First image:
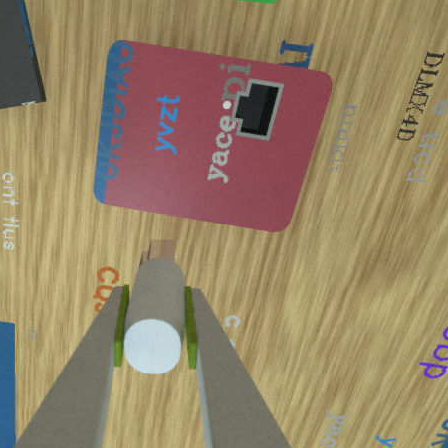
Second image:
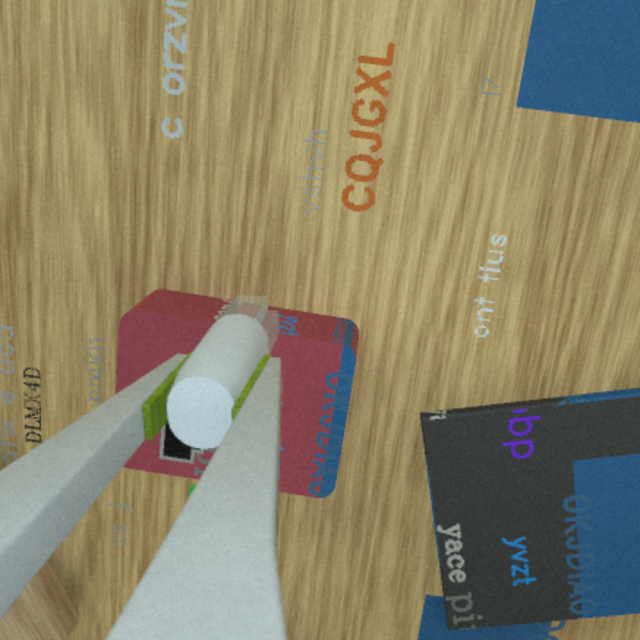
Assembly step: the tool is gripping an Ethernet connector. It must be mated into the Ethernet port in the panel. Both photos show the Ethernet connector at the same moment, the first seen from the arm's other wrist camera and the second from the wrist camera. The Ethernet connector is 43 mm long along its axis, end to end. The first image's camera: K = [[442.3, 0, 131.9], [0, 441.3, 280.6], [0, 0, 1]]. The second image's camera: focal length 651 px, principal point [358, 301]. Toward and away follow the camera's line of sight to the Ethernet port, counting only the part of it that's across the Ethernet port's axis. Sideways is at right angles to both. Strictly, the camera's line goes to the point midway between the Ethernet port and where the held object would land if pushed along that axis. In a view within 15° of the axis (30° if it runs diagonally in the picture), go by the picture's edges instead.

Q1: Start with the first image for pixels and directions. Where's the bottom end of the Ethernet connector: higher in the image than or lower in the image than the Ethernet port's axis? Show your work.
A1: Tip at [163, 259], Ethernet port at [259, 110]
Gap along the axis ≈ 15.9 mm
Pushed straight in, it lands at [165, 239]
Its miss has a component of 131.0 px toward the bottom of the picture
Scale that way ≈ 3.53 px/mm
Offset = 131.0 / 3.53 = 37.1 mm
Answer: Lower
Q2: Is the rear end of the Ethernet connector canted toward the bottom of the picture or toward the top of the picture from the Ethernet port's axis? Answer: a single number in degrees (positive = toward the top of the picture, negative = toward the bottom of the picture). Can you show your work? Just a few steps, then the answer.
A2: Tip at [163, 259]
30 mm back along its center line: [156, 313]
If it were straight, that would be at [157, 314]
The difference has a component of 1.1 px toward the top of the picture
At about 4.13 px/mm, that's 1.1 / 4.13 = 0.3 mm
Its rear end leans asin(0.3 / 30) = 1° that way, so its tip points toward the bottom of the picture
Answer: 1
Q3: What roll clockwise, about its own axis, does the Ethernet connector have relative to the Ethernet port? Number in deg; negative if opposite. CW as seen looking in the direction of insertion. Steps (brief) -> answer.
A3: Across its tip, its midline runs from [146, 259] to [179, 260]
Matched to the Ethernet port, that would run from [147, 257] to [179, 262]
So it's rolled about 8° counterclockwise
Answer: -8
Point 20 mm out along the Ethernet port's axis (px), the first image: [273, 117]
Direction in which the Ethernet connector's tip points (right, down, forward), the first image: [0.11, -0.42, 0.90]
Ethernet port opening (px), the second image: [178, 437]
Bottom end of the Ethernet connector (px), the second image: [253, 321]
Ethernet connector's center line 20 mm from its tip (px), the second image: [233, 356]
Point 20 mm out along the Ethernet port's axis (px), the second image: [152, 480]
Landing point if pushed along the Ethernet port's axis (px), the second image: [266, 300]
